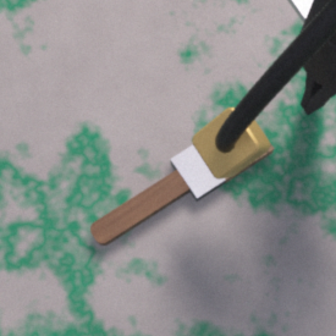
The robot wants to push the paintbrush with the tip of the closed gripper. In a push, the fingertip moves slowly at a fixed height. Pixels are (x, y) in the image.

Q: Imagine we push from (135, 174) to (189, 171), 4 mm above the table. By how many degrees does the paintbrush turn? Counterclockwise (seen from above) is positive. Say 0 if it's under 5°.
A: 0
